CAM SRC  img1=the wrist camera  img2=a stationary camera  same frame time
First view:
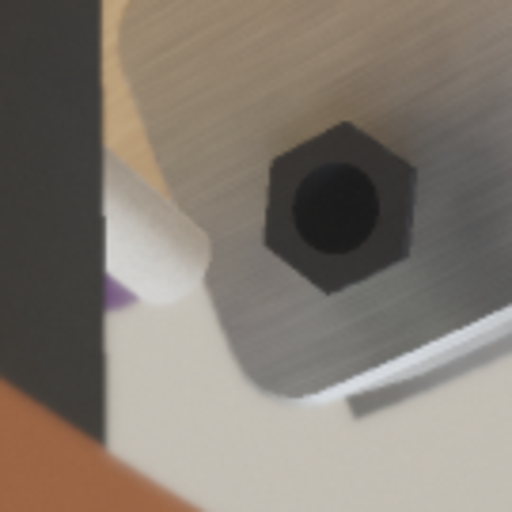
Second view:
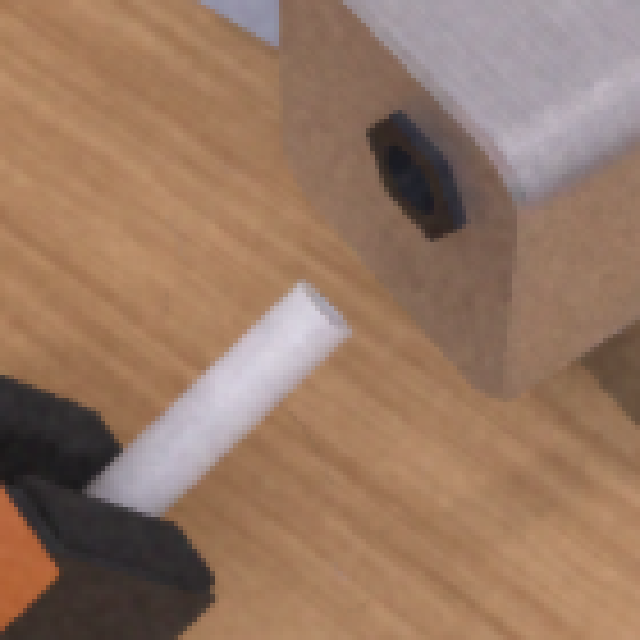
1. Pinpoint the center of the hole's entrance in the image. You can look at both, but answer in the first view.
(335, 208)
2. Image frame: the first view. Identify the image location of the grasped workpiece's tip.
(172, 265)
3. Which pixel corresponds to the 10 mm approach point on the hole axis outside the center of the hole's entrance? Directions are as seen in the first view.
(298, 207)
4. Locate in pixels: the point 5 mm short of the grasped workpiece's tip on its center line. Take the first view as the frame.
(143, 241)
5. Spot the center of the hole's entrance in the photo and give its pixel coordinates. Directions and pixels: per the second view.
(409, 180)
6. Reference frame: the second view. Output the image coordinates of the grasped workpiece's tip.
(325, 307)
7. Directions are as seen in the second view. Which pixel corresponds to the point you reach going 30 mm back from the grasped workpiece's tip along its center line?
(157, 469)
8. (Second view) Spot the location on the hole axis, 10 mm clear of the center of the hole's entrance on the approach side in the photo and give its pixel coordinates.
(348, 217)
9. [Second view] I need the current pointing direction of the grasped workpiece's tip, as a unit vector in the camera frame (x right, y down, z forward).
[0.71, -0.70, -0.13]
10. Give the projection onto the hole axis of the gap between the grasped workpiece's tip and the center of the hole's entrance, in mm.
21 mm
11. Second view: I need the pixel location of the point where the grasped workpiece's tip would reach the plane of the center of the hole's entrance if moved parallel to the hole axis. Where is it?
(459, 225)
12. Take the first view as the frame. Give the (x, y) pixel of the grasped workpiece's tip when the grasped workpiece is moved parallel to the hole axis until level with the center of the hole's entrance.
(264, 261)
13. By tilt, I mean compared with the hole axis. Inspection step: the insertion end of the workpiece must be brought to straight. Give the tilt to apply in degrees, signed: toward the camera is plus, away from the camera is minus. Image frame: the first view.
-12°
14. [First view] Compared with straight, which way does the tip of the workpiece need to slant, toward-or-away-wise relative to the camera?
Away from the camera
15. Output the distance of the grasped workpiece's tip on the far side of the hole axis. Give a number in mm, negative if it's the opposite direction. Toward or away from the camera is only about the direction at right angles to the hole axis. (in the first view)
9
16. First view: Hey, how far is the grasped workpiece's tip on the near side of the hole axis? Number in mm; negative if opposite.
-9
